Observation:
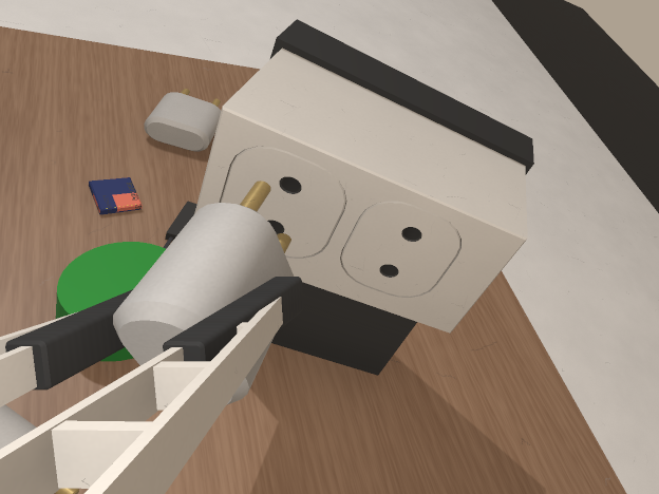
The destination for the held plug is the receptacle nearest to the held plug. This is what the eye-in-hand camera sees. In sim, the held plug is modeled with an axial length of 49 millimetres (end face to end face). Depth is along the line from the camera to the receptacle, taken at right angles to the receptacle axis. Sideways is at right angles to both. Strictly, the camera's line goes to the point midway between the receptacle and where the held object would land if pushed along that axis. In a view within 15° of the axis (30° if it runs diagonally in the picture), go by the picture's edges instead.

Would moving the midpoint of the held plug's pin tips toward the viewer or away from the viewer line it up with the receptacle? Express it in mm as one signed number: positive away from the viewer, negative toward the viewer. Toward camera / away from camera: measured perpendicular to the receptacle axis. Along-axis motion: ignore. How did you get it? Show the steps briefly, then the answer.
Tip at (274, 212), receptacle at (281, 207)
Gap along the axis ≈ 7.3 mm
Pushed straight in, it lands at (284, 197)
Its miss has a component of 10.2 px toward the viewer
Scale that way ≈ 2.45 px/mm
Offset = 10.2 / 2.45 = 4.2 mm
Answer: 4.2

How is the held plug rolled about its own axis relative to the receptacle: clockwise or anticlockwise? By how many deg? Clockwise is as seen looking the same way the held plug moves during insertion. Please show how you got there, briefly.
Across its tip, its midline runs from (267, 213) to (281, 212)
Matched to the receptacle, that would run from (266, 210) to (281, 215)
So it's rolled about 32° anticlockwise
Answer: 32° anticlockwise

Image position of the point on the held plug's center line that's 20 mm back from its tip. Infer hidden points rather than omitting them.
(242, 264)

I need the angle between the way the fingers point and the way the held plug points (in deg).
30

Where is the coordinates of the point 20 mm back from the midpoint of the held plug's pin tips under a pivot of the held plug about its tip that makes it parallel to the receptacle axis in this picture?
(242, 264)

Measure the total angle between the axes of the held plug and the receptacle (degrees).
0
